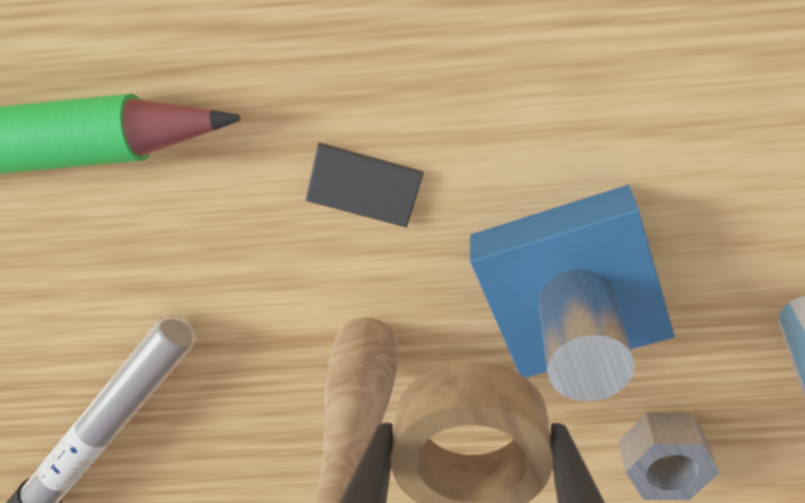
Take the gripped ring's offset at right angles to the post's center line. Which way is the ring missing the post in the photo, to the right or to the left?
It's missing it to the left.
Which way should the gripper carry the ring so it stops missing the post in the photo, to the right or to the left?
It should carry it to the right.
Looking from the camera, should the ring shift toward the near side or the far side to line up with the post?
Far side
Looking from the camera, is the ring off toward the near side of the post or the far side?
Near side
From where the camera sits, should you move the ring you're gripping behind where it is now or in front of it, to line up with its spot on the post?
Behind
